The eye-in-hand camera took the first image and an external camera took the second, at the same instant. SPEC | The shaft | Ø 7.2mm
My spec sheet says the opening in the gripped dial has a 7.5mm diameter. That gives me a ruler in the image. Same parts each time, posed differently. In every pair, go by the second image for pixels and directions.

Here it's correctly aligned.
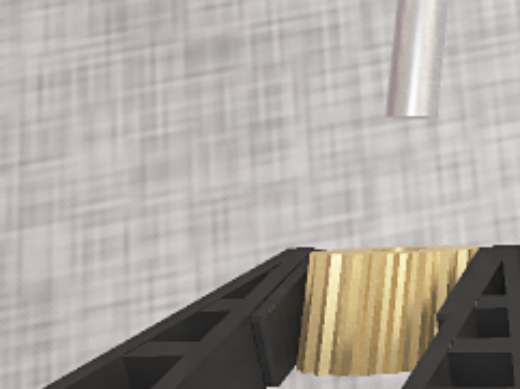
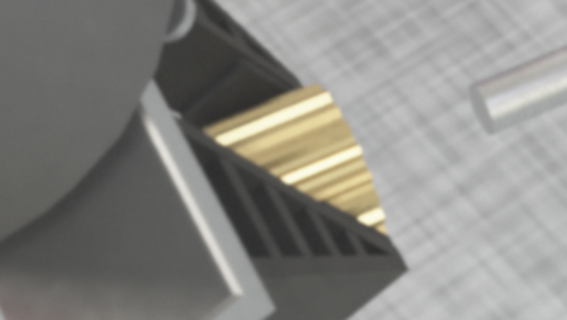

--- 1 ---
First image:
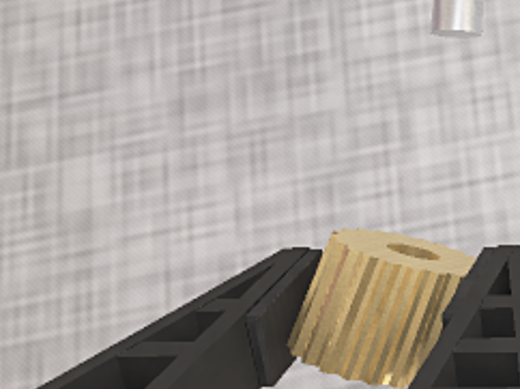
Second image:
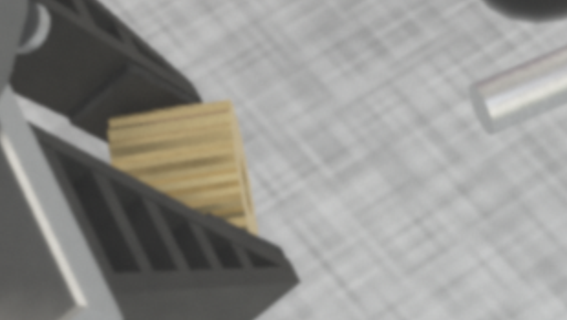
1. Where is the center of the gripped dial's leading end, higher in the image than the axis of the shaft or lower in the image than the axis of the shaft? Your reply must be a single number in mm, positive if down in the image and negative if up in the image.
-2
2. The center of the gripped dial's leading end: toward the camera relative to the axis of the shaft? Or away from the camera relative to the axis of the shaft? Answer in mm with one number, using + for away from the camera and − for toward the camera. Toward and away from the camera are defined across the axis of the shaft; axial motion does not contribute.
3
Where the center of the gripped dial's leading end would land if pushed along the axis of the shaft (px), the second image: (467, 94)

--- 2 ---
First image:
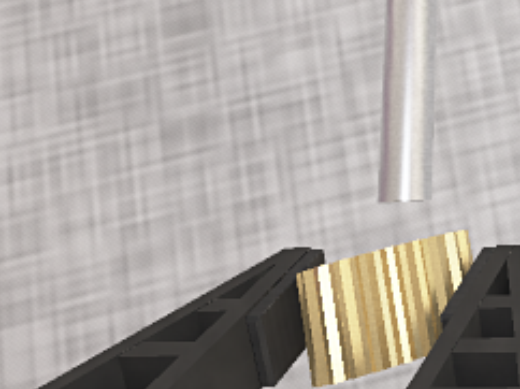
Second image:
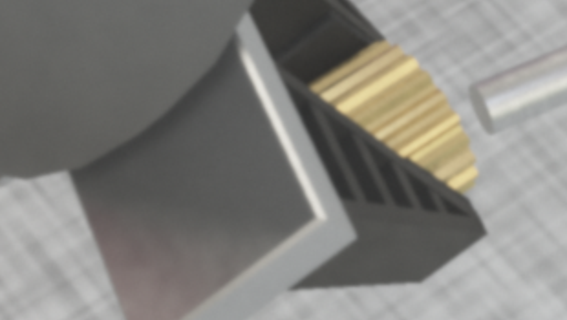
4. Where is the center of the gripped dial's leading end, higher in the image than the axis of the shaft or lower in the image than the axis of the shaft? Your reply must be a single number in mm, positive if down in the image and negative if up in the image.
-2
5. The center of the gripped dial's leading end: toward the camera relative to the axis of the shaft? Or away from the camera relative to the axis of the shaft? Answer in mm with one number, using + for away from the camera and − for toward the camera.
1
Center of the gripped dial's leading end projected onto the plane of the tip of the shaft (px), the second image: (472, 95)

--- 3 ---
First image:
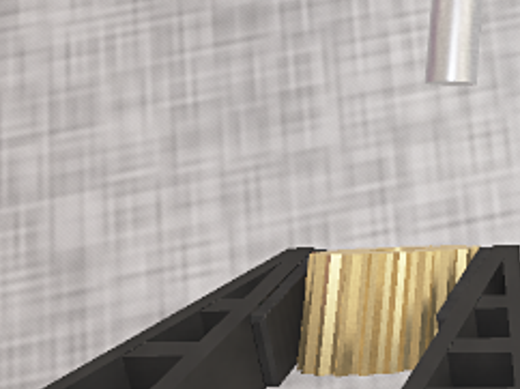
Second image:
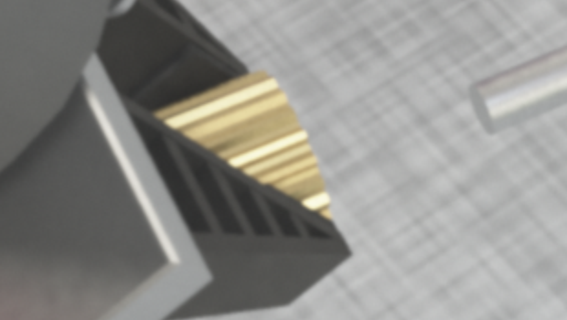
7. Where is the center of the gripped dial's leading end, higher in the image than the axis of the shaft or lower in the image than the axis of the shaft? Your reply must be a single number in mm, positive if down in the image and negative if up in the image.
-4
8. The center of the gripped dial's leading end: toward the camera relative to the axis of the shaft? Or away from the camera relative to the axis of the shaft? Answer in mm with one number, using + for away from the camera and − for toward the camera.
5
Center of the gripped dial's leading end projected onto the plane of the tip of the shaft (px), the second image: (458, 83)

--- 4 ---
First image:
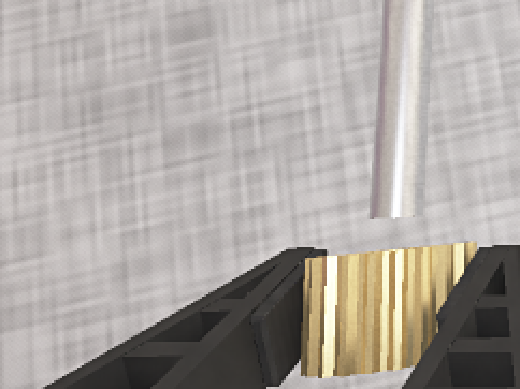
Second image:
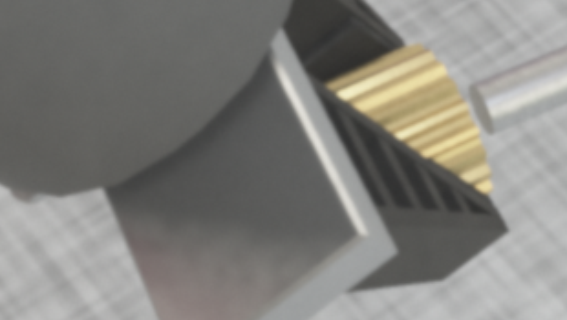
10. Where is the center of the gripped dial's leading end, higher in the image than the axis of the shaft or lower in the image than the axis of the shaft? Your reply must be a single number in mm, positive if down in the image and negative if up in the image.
0
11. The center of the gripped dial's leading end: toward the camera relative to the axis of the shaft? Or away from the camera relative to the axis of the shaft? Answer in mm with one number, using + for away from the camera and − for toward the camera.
0
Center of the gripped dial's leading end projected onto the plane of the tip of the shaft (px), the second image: (481, 109)
